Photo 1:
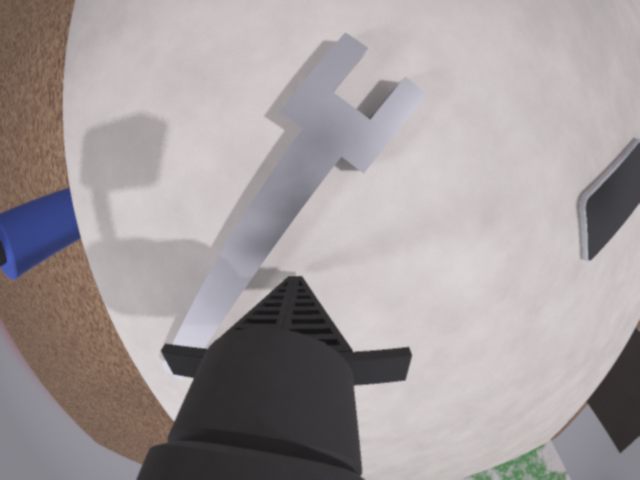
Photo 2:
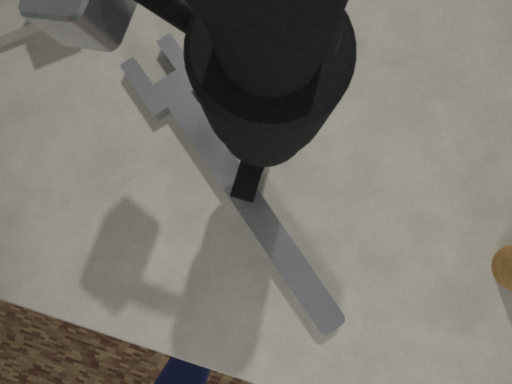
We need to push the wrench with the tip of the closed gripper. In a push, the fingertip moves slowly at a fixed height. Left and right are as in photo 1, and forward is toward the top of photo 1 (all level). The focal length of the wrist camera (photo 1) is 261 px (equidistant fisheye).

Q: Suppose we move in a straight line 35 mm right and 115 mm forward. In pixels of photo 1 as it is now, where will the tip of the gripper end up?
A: (356, 88)

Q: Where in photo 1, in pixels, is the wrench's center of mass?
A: (247, 248)

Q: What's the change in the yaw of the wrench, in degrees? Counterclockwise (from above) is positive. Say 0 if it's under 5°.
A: 11

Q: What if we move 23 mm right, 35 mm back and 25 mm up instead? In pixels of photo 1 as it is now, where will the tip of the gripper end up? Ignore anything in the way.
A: (331, 345)

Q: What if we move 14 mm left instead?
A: (274, 278)

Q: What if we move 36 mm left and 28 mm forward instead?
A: (236, 238)

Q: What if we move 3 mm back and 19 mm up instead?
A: (292, 298)

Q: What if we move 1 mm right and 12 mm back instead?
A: (298, 294)
